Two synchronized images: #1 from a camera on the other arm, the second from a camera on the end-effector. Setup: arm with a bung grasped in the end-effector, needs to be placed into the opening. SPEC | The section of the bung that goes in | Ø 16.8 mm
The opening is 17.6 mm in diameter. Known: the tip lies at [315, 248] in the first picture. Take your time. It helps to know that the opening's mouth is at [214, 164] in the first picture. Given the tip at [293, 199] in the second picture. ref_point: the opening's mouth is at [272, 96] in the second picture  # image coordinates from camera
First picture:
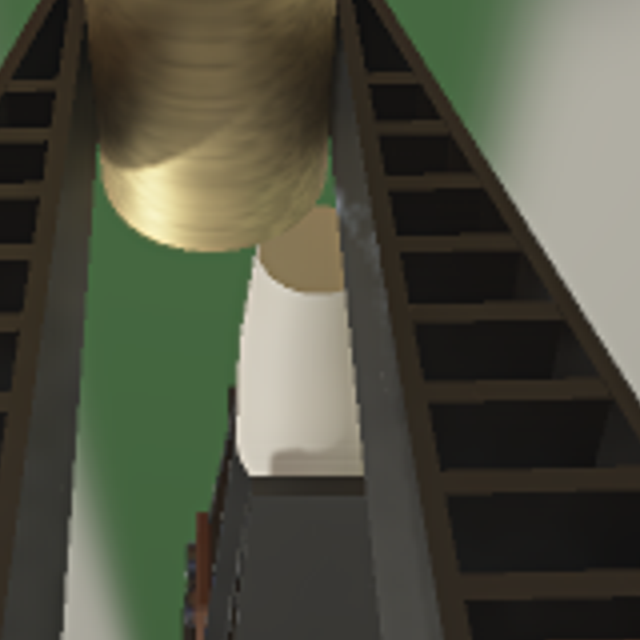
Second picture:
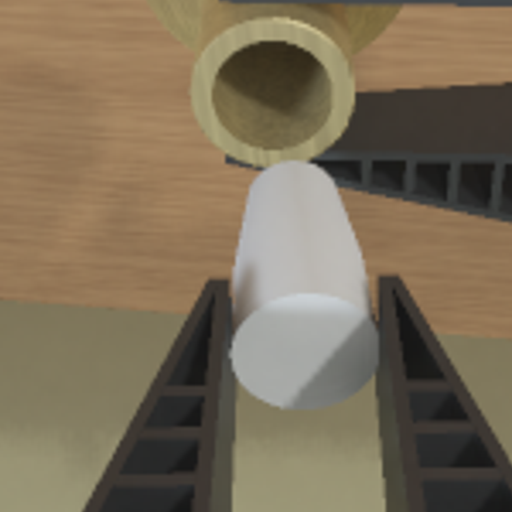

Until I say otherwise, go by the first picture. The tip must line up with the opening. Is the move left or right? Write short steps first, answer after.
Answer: Tip at [315, 248], opening at [214, 164]
Gap along the axis ≈ 10.6 mm
Pushed straight in, it lands at [318, 182]
Its miss has a component of 104.0 px right
Scale that way ≈ 9.48 px/mm
Offset = 104.0 / 9.48 = 11.0 mm
=> Left
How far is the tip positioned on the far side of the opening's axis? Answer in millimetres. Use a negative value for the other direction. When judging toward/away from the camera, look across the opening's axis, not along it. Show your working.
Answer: The first picture: tip at [315, 248], opening at [214, 164]
The second picture: tip at [293, 199], opening at [272, 96]
Let g be the gap along the axis, d the offset away from the first picture's camera, and s the offset to the right in the first picture
s ≈ 11.0 mm
In the first picture it looks 9.3 mm out along the axis: 0.68 g - 0.73 d + 0.04 s = 9.3
In the second picture it looks 3.2 mm across the axis (right is positive): -1.0 d + 0.08 s = 3.2
Solving: g = 10.5 mm, d = -2.3 mm
=> -2.3
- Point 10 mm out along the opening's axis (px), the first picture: [215, 226]
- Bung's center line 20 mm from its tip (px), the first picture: [310, 364]
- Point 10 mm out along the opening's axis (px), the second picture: [272, 130]
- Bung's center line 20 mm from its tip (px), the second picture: [300, 283]
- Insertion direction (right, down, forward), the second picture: [-0.01, -0.59, 0.81]
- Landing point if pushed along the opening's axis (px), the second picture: [292, 162]
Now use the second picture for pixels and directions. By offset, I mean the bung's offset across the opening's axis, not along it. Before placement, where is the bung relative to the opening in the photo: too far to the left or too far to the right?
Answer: It's too far to the right.
